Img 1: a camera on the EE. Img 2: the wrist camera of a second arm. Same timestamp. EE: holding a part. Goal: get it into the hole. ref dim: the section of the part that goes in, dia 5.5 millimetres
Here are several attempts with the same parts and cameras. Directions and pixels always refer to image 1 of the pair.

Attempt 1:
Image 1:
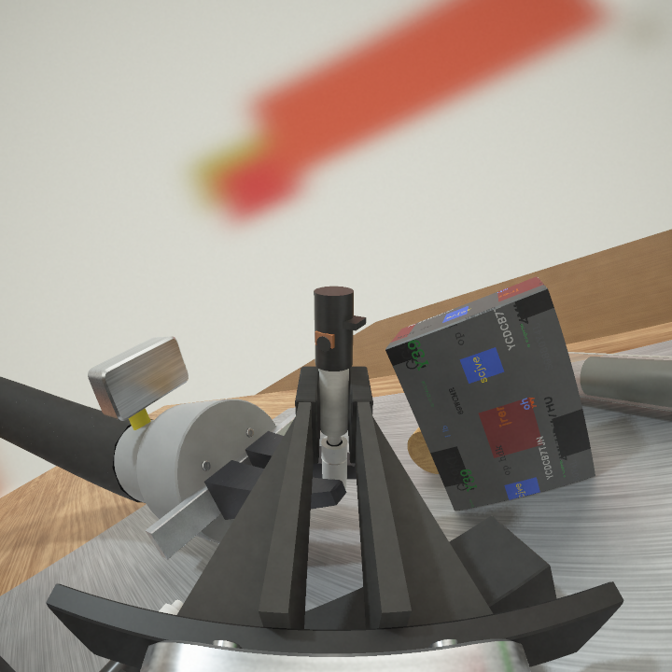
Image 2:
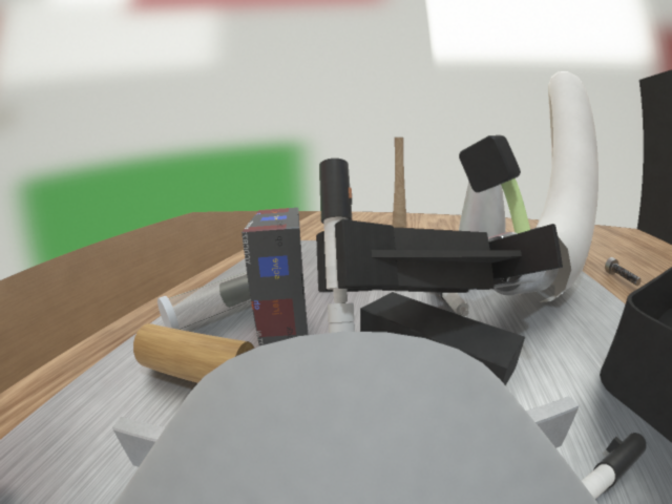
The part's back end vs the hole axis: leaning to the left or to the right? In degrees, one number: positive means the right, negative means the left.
0

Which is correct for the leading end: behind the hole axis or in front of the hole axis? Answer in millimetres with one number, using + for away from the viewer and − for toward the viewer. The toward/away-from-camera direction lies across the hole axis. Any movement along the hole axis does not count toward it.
-0.1

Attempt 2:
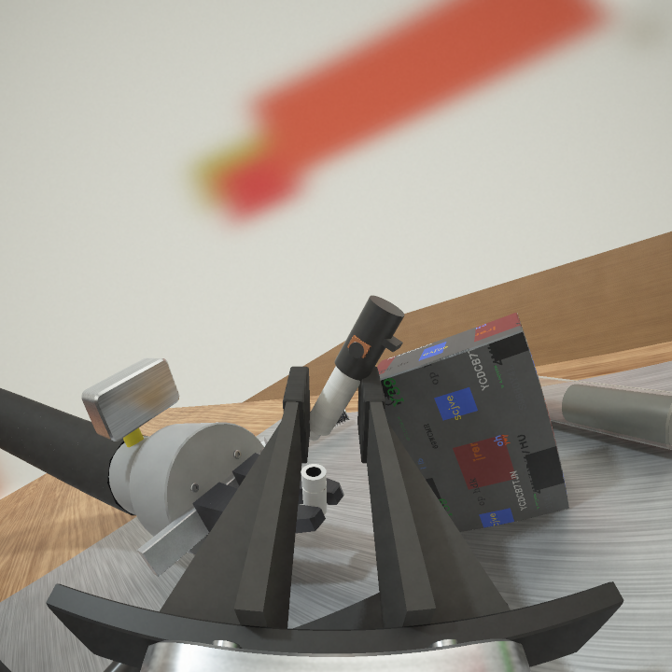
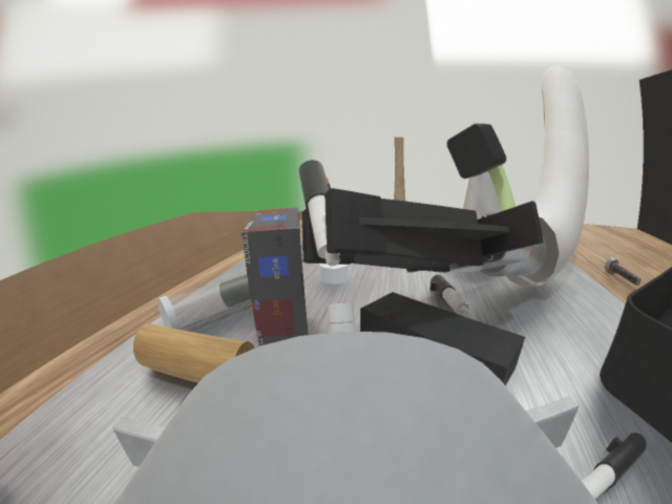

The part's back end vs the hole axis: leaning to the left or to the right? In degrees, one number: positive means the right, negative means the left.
26

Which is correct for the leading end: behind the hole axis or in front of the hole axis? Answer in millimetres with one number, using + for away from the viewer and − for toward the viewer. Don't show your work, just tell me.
2.4

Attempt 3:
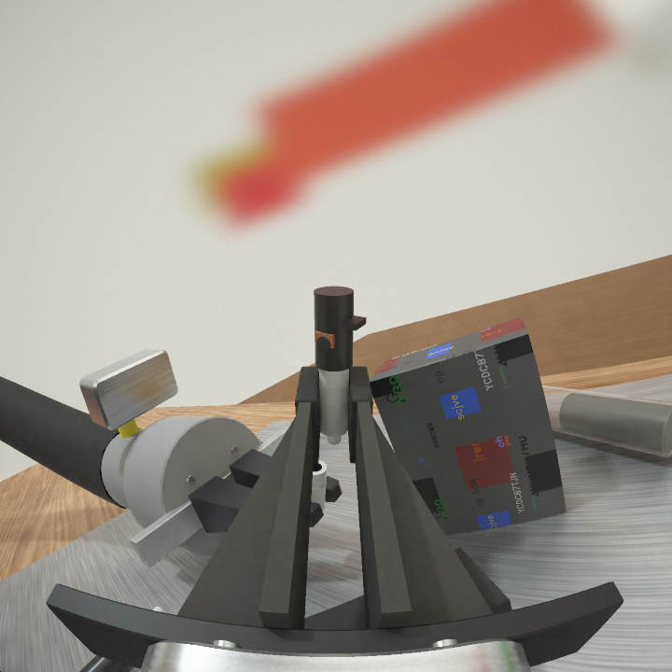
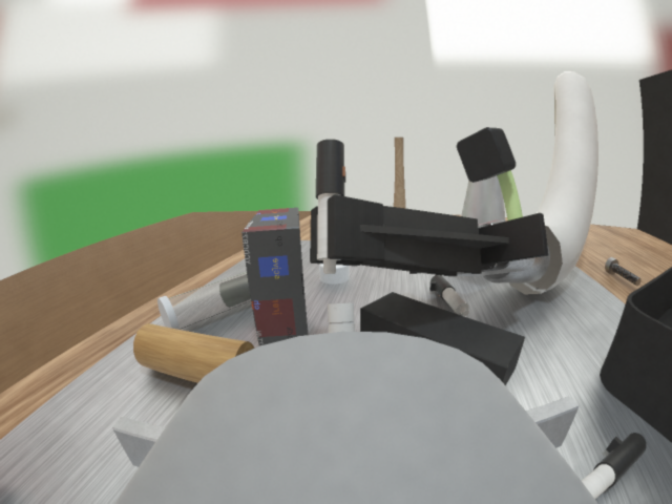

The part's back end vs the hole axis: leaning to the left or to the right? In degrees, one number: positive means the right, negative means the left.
-3

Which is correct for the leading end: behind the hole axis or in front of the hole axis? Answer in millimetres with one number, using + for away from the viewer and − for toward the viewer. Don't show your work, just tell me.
0.4
